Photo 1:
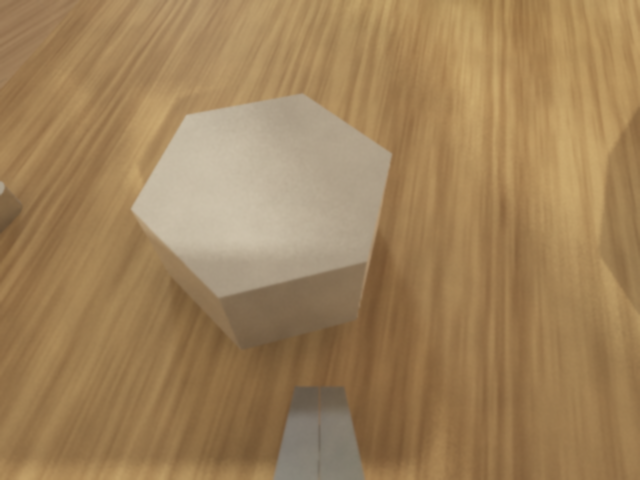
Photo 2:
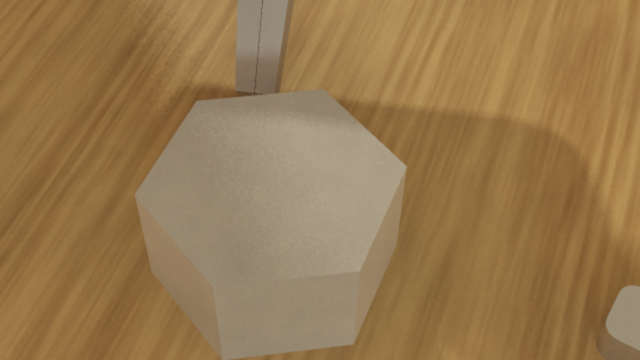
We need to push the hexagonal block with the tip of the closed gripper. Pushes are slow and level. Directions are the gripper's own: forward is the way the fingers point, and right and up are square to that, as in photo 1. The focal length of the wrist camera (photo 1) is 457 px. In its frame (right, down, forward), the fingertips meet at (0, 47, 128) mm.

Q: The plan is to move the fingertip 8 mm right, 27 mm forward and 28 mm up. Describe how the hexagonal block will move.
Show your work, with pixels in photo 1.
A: The push goes from (319, 407) to (343, 283).
In photo 1, it goes mostly up.
The center of mass is at (272, 218). Projected to the push's height, it's at (274, 232).
The push's line passes right of the center of mass.
Pushing up, right of the center of mass, turns it counterclockwise.
Answer: It slides, and turns counterclockwise by about 15° (seen from above).

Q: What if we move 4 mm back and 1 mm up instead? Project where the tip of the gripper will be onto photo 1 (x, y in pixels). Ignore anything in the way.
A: (319, 411)
